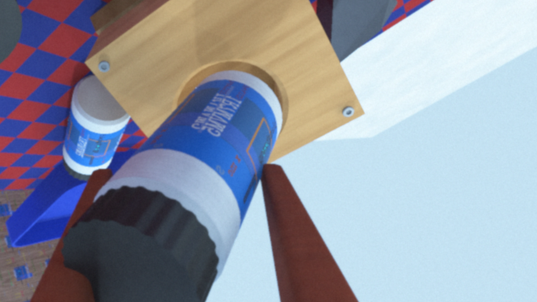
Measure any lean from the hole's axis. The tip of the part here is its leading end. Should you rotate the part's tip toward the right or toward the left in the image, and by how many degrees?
Toward the left, 21°
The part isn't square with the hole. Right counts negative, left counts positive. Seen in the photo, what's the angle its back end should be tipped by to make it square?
-21°
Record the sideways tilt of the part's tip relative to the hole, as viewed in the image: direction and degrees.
Right, 21°
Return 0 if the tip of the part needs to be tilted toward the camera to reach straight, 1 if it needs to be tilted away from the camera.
0
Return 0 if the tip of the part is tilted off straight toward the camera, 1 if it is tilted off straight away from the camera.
1
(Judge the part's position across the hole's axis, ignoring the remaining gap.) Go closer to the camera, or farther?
Farther.
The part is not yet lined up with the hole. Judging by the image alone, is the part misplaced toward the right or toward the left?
Toward the right
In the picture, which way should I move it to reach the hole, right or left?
left
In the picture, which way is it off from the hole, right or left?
right
